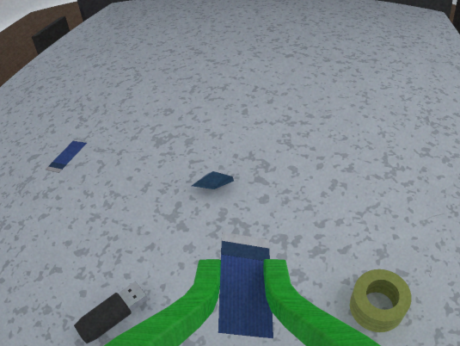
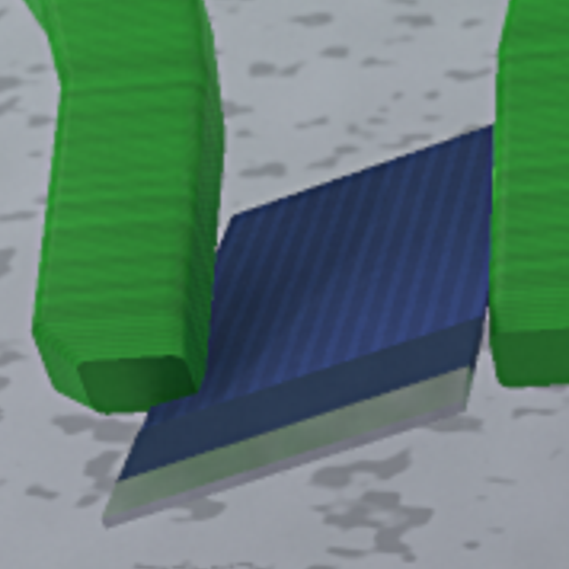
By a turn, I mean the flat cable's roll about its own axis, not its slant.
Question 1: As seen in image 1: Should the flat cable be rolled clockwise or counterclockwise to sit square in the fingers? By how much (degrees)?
15 degrees counterclockwise
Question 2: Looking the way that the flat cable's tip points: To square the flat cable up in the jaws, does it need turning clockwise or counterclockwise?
counterclockwise
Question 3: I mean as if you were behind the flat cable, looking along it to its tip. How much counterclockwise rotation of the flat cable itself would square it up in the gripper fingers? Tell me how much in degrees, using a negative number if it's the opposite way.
15
